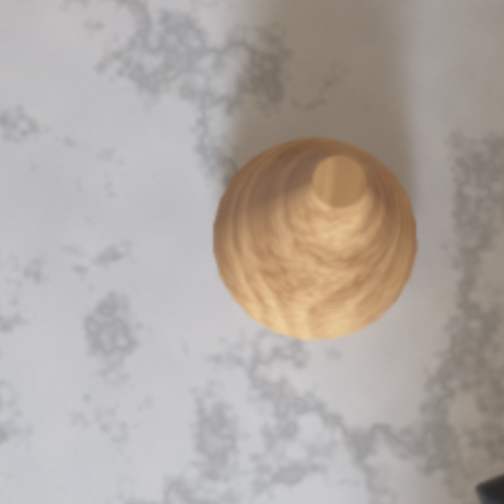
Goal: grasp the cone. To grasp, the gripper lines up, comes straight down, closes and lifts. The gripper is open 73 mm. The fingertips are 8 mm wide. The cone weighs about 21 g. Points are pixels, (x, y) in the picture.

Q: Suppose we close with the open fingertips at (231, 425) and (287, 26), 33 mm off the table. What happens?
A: It slips out as the fingers close.
